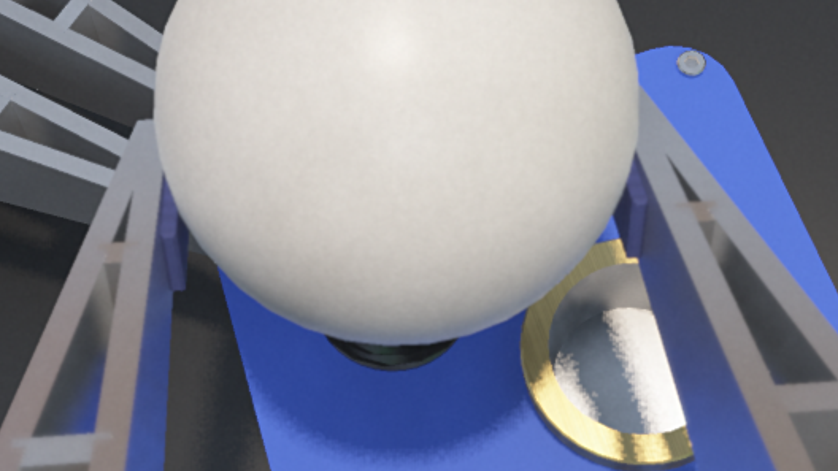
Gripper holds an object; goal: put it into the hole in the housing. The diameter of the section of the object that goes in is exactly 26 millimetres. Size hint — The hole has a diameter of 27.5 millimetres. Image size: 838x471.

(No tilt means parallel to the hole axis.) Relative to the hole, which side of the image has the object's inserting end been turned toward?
Left
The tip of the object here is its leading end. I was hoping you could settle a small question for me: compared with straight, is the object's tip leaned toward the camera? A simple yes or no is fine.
Yes
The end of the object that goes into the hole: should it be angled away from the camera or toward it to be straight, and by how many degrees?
Away from the camera, 5°
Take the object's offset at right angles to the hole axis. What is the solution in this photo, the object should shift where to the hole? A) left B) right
B
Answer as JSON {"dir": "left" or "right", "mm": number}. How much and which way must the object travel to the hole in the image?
{"dir": "right", "mm": 36.4}
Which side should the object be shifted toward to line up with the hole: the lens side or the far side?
the lens side
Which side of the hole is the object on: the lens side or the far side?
the far side
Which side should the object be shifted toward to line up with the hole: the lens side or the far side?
the lens side
